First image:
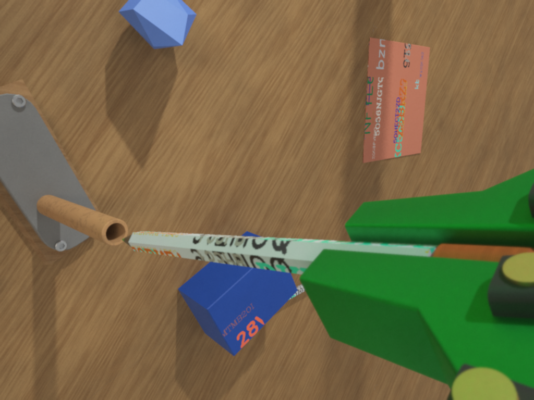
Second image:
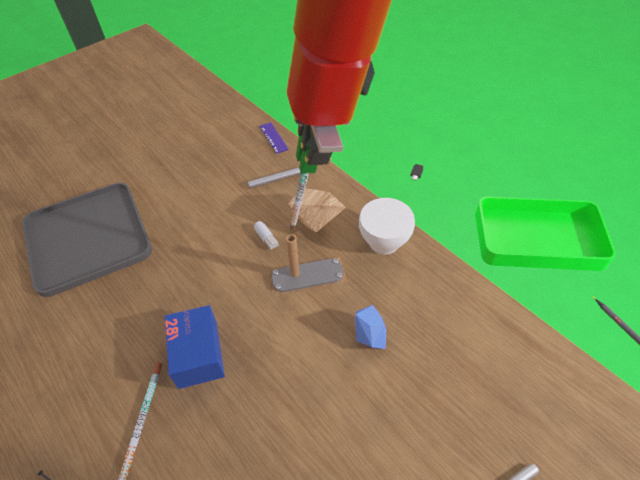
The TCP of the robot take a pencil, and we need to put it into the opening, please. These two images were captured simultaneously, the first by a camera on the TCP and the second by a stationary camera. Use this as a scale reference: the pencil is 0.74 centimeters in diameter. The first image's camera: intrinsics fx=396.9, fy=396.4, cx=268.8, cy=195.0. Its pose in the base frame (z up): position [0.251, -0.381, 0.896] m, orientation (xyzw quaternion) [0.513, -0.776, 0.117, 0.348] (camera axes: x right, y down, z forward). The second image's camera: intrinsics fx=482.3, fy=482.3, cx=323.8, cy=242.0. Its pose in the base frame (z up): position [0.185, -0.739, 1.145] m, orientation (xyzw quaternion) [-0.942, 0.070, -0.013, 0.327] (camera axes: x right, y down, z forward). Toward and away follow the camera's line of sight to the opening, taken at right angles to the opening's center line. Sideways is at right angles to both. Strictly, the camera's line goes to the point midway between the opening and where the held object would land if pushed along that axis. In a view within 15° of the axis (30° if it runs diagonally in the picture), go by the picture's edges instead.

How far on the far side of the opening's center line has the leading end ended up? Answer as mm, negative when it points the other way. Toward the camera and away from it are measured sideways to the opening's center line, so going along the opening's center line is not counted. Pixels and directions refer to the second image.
+2.2

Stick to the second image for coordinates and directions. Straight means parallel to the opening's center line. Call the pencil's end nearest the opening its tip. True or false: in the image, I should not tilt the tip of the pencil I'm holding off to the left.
True

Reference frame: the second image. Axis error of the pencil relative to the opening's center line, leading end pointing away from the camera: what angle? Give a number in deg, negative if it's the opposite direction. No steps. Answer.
0
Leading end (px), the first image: (123, 239)
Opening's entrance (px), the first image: (115, 232)
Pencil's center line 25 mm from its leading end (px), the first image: (153, 242)
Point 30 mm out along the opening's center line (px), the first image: (156, 249)
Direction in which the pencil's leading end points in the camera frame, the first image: [-0.66, 0.05, 0.75]
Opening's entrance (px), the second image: (291, 238)
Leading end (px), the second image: (291, 230)
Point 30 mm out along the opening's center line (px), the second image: (289, 222)
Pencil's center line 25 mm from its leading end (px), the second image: (294, 216)
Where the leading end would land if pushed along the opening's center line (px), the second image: (291, 236)
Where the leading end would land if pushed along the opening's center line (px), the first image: (110, 234)

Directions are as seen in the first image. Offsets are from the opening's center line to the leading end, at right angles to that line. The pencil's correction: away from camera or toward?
Away from the camera.

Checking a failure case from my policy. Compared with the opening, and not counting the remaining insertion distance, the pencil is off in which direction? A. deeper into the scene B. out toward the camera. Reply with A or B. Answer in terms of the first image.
B
